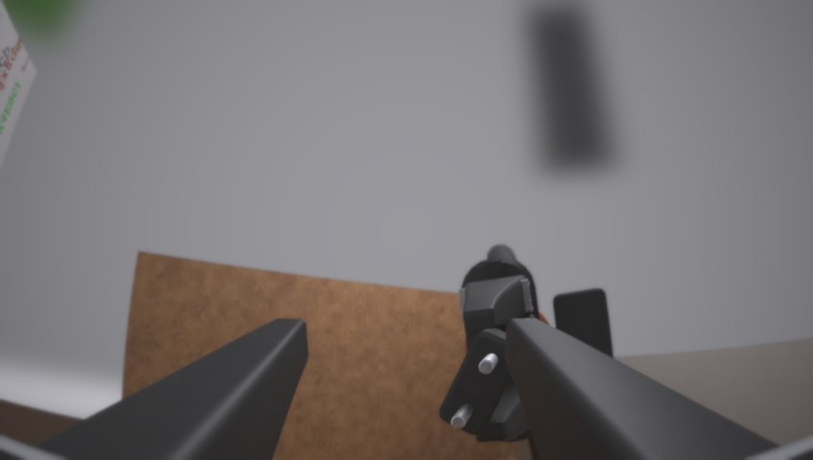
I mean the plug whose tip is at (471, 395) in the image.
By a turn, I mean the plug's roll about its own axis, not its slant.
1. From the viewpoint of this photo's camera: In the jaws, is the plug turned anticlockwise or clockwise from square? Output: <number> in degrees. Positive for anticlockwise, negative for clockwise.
-32
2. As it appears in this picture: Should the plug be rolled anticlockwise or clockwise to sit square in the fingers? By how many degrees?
anticlockwise, 32°
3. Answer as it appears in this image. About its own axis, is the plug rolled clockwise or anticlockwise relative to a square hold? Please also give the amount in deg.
clockwise, 32°
